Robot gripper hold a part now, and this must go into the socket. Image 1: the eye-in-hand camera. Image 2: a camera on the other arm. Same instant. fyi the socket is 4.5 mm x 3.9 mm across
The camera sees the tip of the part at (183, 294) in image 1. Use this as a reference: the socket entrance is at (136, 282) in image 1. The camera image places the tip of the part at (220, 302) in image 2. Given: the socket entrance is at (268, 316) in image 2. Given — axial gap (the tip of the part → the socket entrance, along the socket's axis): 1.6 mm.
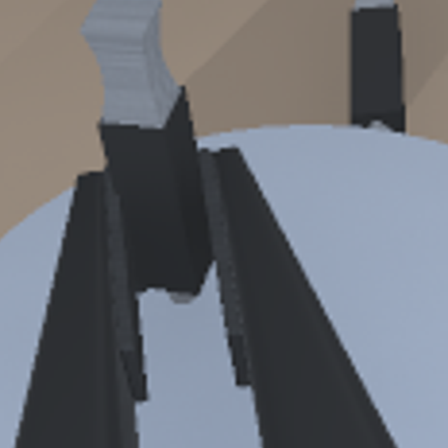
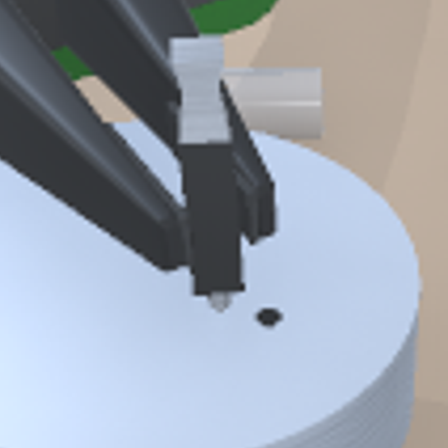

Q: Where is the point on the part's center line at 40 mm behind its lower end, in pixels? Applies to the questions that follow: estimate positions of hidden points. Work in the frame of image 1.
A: (127, 41)
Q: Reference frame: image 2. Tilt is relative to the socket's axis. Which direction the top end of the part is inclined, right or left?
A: It is inclined to the left.
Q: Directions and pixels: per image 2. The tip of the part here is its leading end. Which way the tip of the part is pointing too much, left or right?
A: It points too much to the right.
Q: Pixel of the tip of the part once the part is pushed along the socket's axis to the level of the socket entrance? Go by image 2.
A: (220, 310)
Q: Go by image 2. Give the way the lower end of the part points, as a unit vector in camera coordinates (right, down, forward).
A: [0.03, 0.67, 0.74]
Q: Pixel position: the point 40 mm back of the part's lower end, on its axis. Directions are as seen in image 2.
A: (199, 73)
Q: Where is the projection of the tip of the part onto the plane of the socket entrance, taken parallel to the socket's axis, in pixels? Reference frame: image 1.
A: (185, 302)
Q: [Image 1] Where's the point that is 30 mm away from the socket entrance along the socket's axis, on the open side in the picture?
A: (83, 104)
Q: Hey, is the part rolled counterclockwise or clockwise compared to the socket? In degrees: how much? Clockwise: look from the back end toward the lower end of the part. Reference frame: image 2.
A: Unclear from this view: probably between 16° clockwise and 18° counterclockwise. A closer look or another angle would help.
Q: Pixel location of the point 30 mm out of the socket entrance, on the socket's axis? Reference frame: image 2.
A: (265, 151)
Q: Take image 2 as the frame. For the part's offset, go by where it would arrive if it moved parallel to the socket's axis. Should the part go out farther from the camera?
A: No
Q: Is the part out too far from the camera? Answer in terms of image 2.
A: Yes
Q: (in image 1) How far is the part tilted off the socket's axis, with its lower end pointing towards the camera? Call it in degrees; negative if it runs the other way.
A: -1
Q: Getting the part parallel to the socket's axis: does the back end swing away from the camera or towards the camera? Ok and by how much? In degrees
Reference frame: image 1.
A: away, 1°
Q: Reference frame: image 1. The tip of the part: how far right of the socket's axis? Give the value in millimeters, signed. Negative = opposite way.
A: 5
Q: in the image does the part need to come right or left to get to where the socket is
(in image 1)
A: left
